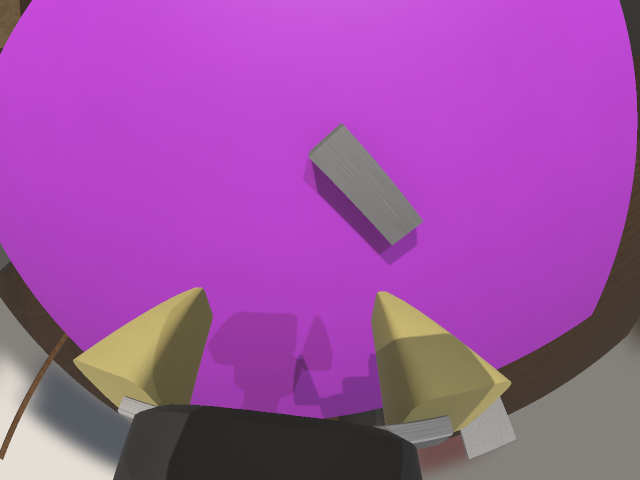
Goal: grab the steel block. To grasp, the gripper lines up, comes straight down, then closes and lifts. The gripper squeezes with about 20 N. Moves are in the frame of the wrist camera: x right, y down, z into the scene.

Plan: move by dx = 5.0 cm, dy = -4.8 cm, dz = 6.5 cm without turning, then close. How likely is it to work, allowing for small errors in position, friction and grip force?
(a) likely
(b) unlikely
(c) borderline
c

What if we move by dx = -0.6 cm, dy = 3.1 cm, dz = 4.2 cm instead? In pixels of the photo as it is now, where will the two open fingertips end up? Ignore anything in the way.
(234, 339) and (345, 342)
